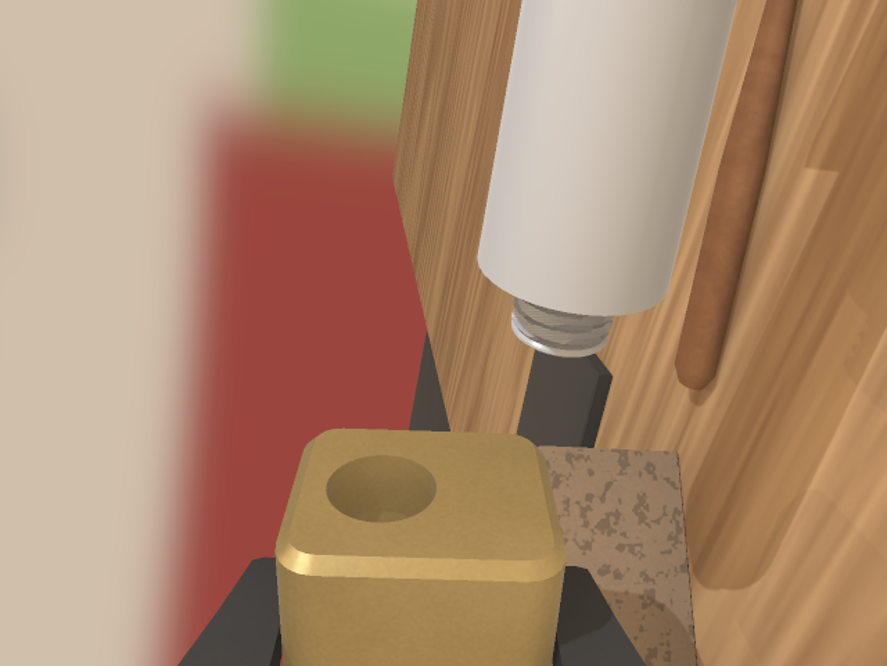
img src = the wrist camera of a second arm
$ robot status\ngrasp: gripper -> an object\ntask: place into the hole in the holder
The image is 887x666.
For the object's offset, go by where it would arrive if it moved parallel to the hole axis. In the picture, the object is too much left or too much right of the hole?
Too much right
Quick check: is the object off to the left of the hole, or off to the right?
It's off to the right.
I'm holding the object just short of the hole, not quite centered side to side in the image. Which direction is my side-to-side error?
Rightward.
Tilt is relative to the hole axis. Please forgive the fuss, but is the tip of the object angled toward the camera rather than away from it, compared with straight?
No
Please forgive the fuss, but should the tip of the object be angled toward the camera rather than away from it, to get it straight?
Yes
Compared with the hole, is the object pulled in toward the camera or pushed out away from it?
Pushed out
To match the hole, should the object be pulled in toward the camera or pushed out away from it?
Pulled in
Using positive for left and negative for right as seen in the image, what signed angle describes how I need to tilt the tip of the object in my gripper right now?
-4°
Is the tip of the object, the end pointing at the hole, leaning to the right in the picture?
No
